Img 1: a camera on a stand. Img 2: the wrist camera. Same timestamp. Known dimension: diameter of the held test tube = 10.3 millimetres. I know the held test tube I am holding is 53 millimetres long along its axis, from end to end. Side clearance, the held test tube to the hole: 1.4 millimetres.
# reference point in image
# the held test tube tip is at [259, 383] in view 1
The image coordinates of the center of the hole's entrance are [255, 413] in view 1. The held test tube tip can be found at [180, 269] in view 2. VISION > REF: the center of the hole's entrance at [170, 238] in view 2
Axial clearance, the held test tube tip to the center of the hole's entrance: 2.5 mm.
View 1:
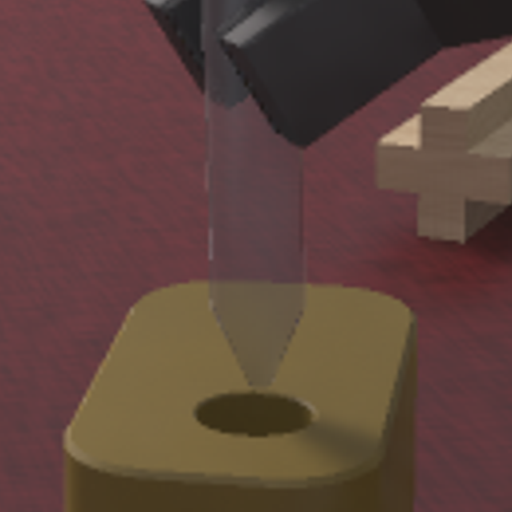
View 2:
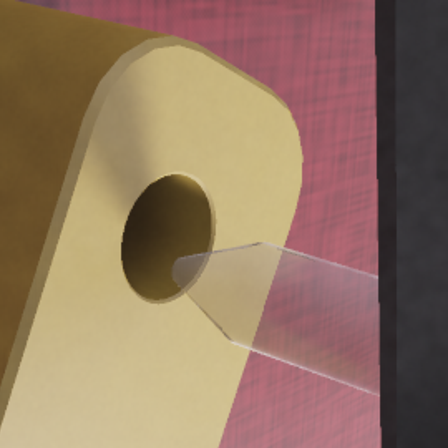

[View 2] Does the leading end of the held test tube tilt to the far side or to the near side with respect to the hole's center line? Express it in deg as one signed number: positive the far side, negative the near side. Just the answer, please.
-1
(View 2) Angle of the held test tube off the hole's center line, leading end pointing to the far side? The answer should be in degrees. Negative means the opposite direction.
-1
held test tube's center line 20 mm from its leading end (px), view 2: [346, 325]
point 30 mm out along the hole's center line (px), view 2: [422, 324]
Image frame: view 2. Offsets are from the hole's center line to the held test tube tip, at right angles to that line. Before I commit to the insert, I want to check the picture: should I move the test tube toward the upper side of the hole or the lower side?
Move it toward the upper side in the picture.
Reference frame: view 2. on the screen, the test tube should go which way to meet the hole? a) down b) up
b
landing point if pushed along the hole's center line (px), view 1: [259, 404]
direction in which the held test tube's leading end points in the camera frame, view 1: [0.08, 0.95, 0.30]
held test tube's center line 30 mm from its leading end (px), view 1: [253, 126]
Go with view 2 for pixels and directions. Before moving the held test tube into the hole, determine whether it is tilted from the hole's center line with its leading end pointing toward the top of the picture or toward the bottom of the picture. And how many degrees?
down, 1°
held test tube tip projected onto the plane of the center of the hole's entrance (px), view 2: [161, 263]
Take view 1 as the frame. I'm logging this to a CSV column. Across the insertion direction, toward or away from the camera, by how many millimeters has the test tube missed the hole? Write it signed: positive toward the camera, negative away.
-3
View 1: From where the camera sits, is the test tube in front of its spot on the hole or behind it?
behind
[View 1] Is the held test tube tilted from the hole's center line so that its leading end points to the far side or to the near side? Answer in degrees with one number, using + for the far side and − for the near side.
1
